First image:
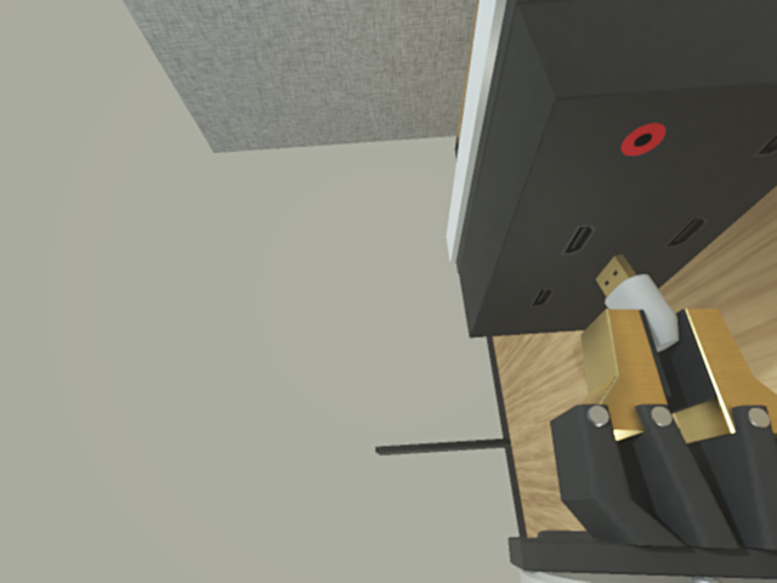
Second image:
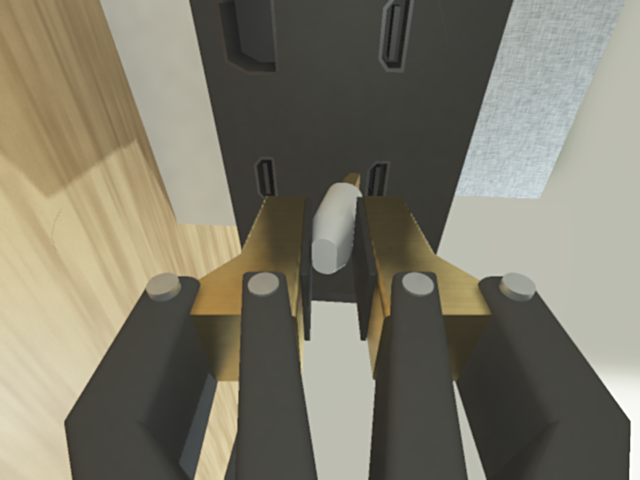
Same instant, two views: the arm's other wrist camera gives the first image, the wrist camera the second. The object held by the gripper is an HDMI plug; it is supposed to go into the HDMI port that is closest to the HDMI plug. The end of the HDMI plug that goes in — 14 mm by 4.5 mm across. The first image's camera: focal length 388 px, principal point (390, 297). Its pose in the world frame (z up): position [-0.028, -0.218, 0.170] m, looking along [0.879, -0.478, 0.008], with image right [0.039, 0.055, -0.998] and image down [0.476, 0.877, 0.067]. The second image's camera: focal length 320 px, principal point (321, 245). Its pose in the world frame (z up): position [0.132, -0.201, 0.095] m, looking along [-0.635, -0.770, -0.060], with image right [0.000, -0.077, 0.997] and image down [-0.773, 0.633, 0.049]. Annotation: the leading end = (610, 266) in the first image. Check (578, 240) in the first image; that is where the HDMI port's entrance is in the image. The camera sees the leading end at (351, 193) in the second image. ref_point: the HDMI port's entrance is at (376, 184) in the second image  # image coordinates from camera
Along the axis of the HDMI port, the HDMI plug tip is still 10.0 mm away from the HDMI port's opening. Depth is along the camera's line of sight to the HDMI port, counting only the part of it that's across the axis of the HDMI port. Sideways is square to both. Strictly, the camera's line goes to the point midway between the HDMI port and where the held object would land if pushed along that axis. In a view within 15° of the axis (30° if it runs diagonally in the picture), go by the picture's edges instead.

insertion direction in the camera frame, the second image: [0.08, -0.63, 0.77]
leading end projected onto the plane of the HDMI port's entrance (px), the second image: (351, 178)
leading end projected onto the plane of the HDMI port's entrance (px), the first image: (601, 242)
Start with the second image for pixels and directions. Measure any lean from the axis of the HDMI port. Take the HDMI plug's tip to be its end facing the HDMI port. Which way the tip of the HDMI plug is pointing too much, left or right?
It points too much to the right.
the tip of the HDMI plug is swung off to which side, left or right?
right
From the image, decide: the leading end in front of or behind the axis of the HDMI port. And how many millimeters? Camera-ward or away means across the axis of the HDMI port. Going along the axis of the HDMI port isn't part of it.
3 mm in front
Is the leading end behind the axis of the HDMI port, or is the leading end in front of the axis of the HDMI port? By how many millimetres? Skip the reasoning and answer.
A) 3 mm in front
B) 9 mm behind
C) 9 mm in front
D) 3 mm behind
A
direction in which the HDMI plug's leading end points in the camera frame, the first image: [-0.26, -0.84, 0.47]
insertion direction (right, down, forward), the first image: [-0.05, -0.88, 0.48]
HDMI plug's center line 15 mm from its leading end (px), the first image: (635, 304)
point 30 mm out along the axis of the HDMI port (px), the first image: (607, 319)
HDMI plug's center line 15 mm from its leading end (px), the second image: (339, 221)
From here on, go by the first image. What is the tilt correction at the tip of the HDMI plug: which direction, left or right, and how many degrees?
Right, 10°
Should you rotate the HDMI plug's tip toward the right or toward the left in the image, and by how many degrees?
Toward the right, 10°
